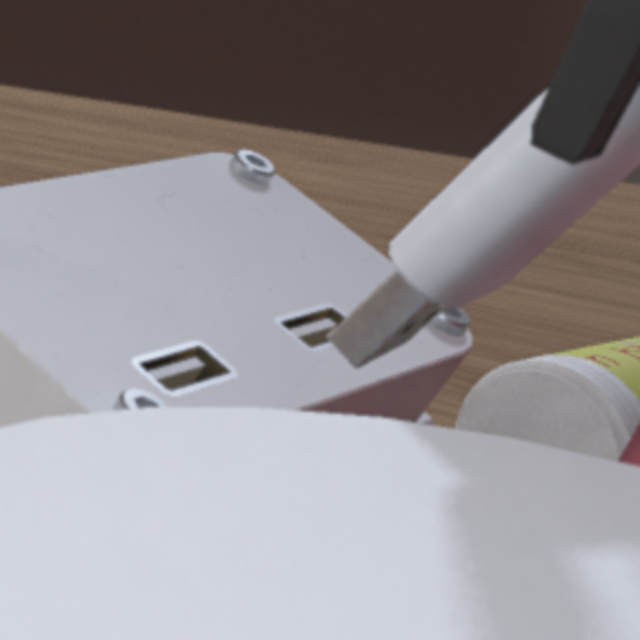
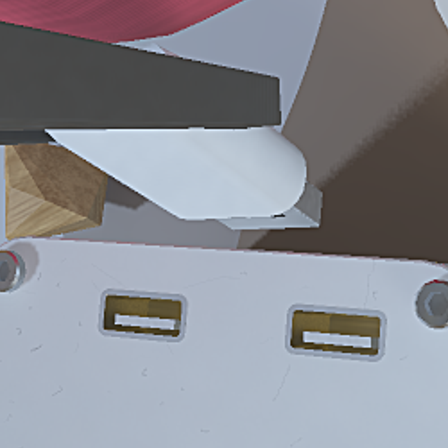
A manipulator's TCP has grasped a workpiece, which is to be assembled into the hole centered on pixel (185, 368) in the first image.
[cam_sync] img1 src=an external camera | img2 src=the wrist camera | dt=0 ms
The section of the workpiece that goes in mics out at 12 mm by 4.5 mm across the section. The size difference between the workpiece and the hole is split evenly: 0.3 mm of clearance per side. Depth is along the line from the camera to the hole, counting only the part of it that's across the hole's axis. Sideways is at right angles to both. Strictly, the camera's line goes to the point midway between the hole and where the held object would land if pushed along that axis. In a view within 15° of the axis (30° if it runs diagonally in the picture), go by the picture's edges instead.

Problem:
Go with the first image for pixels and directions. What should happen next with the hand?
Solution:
Tilt the workpiece's back end 10° left and 4° away from the camera, pivoting on its tip. Turn it 5° clockwise, as seen from its back end. Move the workpiece 14.1 mm left and 2.7 mm away from the camera. Then slide it straight in.
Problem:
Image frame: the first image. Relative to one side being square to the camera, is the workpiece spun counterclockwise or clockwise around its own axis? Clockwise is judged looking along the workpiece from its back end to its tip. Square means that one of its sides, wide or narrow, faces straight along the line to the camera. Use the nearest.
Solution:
Clockwise
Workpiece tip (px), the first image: [366, 340]
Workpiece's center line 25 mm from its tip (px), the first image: [541, 177]
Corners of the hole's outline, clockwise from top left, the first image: [136, 363], [200, 345], [232, 372], [169, 392]
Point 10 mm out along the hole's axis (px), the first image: [228, 299]
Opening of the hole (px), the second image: [335, 332]
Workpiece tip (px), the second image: [277, 211]
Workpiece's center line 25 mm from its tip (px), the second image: [184, 146]
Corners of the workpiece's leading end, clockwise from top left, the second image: [235, 196], [323, 192], [320, 227], [231, 230]
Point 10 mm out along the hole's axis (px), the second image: [302, 329]
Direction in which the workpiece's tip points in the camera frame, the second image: [0.47, 0.30, 0.83]
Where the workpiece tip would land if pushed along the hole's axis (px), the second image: [327, 223]
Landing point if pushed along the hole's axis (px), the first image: [291, 447]
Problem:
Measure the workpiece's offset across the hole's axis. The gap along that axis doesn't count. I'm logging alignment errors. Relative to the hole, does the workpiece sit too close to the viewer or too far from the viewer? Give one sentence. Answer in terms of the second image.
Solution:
It sits too far from the viewer.
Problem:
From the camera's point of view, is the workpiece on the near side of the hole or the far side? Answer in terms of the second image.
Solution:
The far side.
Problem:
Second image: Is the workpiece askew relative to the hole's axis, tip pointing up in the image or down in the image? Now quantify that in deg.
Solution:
Down, 11°
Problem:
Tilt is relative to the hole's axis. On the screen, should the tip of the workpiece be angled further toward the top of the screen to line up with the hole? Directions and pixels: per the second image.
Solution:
Yes
